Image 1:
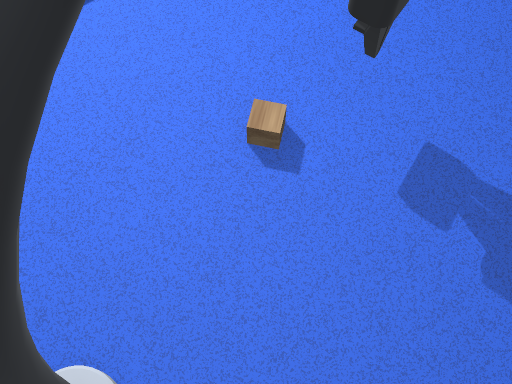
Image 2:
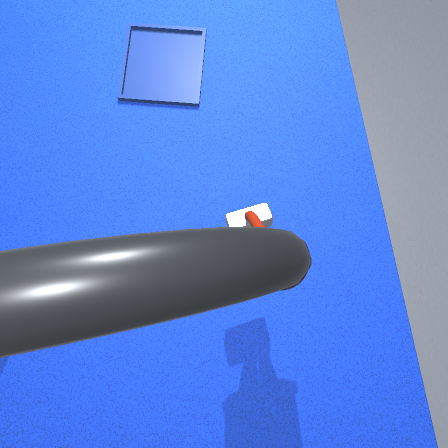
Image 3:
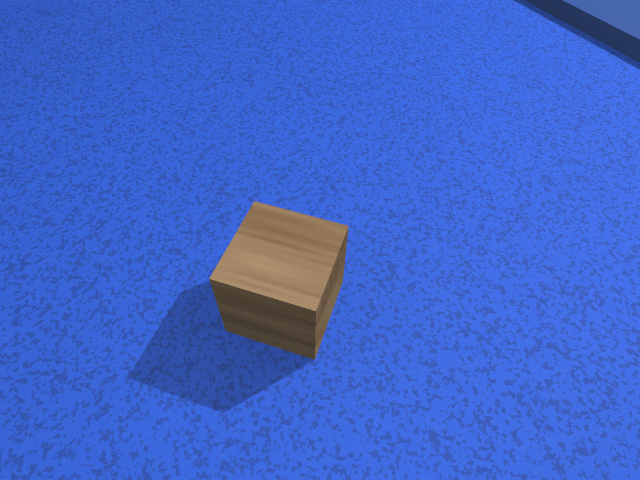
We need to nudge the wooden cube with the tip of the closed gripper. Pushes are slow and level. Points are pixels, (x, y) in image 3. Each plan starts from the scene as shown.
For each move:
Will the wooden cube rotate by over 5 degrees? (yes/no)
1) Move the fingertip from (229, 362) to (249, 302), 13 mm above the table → yes
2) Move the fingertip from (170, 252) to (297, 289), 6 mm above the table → yes
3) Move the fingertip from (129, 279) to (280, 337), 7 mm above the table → yes
